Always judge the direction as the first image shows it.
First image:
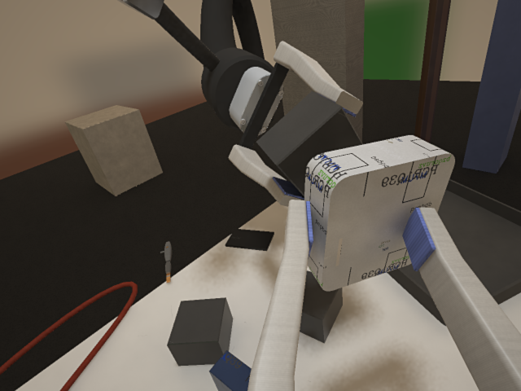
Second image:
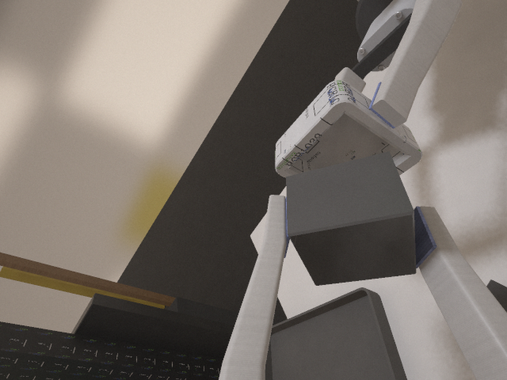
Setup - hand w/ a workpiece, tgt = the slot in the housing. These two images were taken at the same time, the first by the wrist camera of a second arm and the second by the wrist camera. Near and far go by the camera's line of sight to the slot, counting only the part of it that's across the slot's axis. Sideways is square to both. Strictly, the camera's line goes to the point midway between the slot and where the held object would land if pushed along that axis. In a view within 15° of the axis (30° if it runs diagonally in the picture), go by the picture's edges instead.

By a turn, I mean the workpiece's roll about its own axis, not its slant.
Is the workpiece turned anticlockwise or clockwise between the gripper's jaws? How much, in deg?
25° clockwise
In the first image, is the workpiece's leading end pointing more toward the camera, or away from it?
Toward
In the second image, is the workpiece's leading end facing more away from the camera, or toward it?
Away
